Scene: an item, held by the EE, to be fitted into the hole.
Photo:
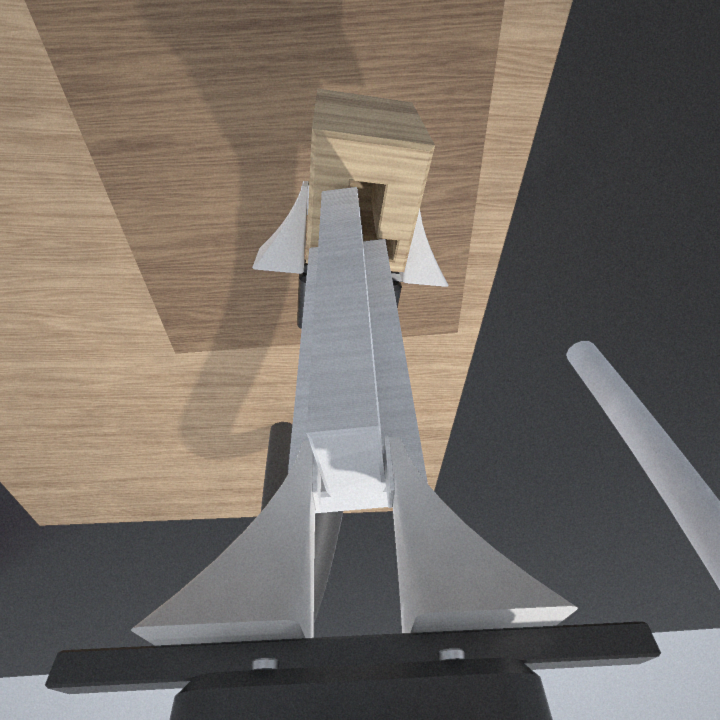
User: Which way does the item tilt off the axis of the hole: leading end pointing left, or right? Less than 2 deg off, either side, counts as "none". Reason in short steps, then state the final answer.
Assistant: Leading end at x=344, y=227
50 mm back along its center line: x=346, y=279
If it were straight, that would be at x=346, y=280
The difference has a component of 0.3 px left
At about 2.25 px/mm, that's 0.3 / 2.25 = 0.1 mm
Its rear end leans asin(0.1 / 50) = 0° that way
So: none
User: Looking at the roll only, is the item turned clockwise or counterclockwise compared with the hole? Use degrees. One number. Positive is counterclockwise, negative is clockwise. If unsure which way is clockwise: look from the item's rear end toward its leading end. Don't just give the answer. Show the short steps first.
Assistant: Across its leading end, its midline runs from x=308, y=231 to x=381, y=222
Matched to the hole, that would run from x=307, y=223 to x=381, y=231
So it's rolled about 14° counterclockwise
So: 14
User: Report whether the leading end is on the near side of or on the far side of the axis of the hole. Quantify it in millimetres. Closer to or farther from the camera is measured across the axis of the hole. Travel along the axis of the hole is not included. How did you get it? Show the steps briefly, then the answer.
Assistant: Leading end at x=344, y=227, hole at x=362, y=222
Gap along the axis ≈ 3.1 mm
Pushed straight in, it lands at x=344, y=224
Its miss has a component of 0.6 px to the far side
Scale that way ≈ 1.76 px/mm
Offset = 0.6 / 1.76 = 0.3 mm
So: 0.3 mm to the far side
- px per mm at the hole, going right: 1.9
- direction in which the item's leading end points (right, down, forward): [-0.04, -0.70, 0.71]
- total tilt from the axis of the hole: 0 deg
